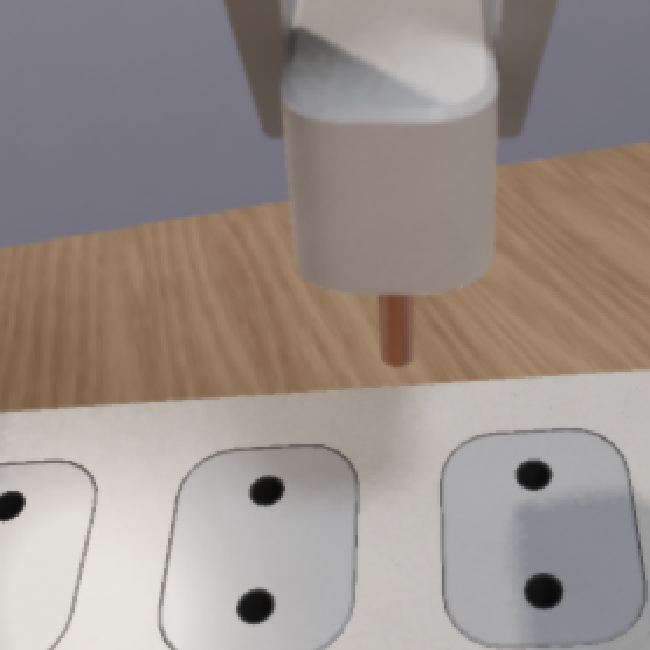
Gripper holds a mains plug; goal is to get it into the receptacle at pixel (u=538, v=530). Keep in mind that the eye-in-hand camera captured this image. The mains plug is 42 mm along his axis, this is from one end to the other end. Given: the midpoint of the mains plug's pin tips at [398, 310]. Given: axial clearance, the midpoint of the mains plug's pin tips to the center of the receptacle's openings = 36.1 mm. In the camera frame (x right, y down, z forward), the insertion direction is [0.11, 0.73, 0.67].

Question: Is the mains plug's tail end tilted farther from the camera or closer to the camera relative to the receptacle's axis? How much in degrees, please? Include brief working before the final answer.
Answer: If it were straight, the mains plug would be seen about 42° from end-on
It's seen about 50° from end-on
Its tail end leans 50 - 42 = 8° farther from the camera, so its tip points closer to the camera
Answer: 8° farther

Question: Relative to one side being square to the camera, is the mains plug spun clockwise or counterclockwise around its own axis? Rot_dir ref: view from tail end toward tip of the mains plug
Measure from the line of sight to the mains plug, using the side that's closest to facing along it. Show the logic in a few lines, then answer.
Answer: Across its tip, its midline runs from [383, 310] to [414, 310]
Square to the camera, that would run from [383, 310] to [414, 309]
So it's rolled about 2° clockwise
Answer: clockwise

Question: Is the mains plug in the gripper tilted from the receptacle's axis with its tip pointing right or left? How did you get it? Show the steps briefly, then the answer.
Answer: Tip at [398, 310]
30 mm back along its center line: [393, 118]
If it were straight, that would be at [370, 142]
The difference has a component of 23.9 px right
At about 8.37 px/mm, that's 23.9 / 8.37 = 2.9 mm
Its tail end leans asin(2.9 / 30) = 6° that way, so its tip points left
Answer: left

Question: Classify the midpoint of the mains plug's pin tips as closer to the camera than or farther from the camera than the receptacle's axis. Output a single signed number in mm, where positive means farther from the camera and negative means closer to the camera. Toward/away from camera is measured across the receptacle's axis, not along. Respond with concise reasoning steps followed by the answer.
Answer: Tip at [398, 310], receptacle at [538, 530]
Gap along the axis ≈ 36.1 mm
Pushed straight in, it lands at [424, 466]
Its miss has a component of 76.9 px farther from the camera
Scale that way ≈ 5.82 px/mm
Offset = 76.9 / 5.82 = 13.2 mm
Answer: +13.2

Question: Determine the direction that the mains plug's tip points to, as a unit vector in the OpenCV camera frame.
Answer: [0.02, 0.83, 0.55]

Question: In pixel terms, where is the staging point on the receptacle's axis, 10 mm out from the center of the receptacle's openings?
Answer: [536, 491]
